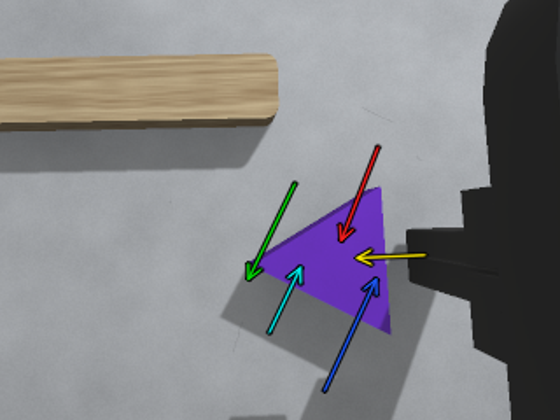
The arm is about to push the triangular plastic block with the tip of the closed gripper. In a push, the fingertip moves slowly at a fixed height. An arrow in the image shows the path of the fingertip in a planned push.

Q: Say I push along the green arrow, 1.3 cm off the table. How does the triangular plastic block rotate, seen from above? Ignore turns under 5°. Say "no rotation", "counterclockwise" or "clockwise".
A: counterclockwise
